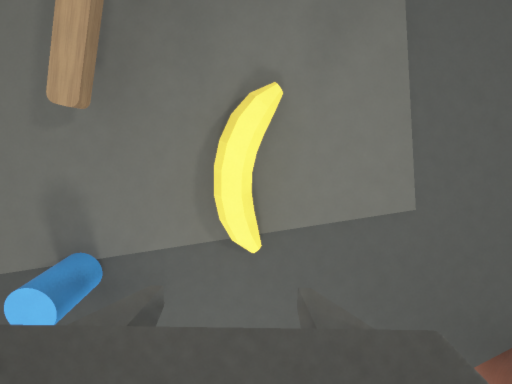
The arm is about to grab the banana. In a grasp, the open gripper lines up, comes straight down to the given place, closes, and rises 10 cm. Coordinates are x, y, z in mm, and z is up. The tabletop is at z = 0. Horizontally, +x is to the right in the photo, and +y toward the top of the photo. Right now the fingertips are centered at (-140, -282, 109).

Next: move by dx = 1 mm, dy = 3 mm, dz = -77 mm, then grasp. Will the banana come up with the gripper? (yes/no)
no

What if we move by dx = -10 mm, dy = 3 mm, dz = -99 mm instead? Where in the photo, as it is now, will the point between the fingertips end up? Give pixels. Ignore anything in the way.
(228, 230)

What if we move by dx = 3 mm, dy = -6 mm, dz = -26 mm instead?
(239, 281)

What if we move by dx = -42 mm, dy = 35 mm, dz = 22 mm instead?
(124, 250)

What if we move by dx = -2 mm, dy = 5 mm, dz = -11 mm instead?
(229, 276)

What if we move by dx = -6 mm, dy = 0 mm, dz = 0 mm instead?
(218, 296)

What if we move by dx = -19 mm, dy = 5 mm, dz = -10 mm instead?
(197, 278)

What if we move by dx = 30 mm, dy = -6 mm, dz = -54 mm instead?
(278, 261)
